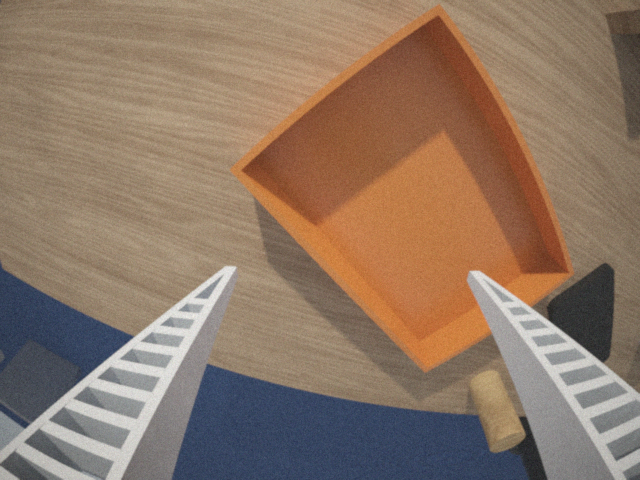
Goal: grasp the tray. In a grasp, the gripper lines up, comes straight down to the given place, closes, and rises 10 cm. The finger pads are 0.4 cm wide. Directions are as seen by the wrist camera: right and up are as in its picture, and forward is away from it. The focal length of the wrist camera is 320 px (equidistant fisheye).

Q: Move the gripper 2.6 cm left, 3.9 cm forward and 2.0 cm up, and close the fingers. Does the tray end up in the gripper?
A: No.

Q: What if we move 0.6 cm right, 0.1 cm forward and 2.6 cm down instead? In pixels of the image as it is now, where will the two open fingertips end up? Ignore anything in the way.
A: [257, 341] and [477, 340]

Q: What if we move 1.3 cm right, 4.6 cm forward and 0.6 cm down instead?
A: [287, 275] and [451, 277]

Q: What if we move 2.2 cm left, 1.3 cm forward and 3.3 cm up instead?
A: [194, 187] and [403, 189]

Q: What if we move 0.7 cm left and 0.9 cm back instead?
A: [211, 274] and [463, 279]
